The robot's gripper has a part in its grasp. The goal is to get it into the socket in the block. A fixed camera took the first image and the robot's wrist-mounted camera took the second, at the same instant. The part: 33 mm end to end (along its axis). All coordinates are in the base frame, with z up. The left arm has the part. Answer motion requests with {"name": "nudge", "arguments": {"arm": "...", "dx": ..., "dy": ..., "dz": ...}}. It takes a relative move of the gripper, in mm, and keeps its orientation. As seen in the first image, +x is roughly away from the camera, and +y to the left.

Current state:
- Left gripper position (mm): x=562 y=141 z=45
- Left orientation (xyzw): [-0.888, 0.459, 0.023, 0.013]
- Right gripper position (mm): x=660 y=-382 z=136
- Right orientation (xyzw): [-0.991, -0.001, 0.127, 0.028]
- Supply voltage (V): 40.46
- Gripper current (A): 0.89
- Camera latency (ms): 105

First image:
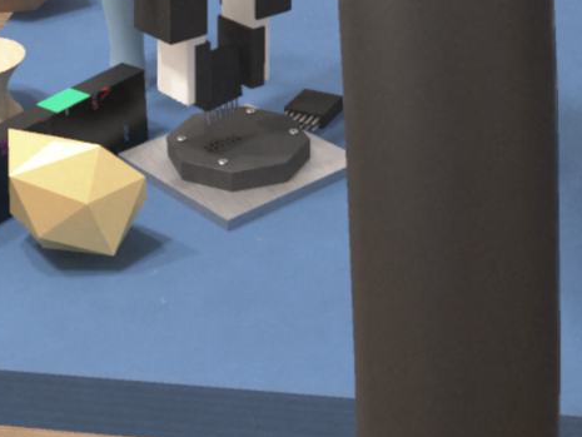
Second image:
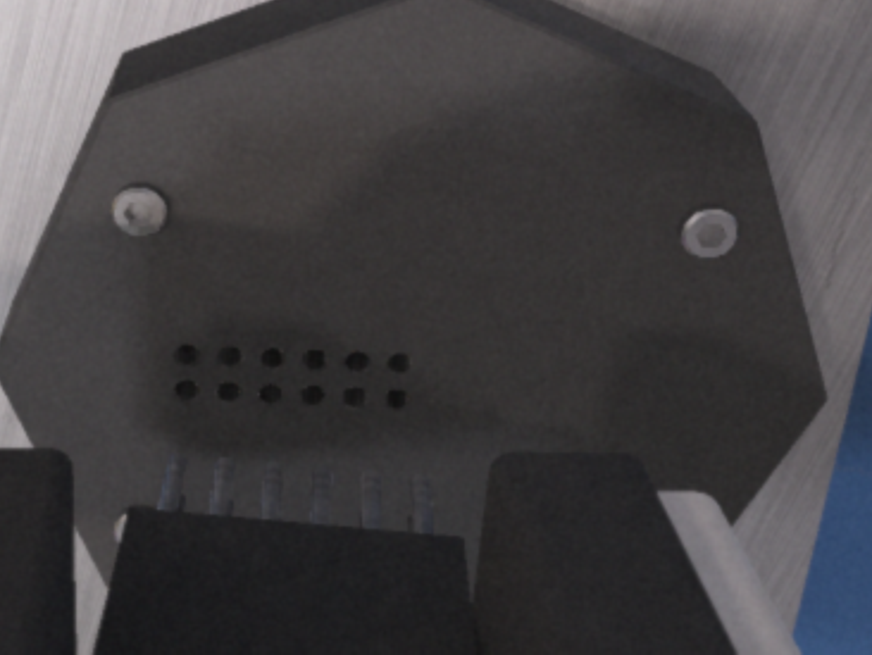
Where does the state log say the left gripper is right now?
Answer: x=562 y=141 z=45

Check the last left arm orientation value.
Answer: [-0.888, 0.459, 0.023, 0.013]
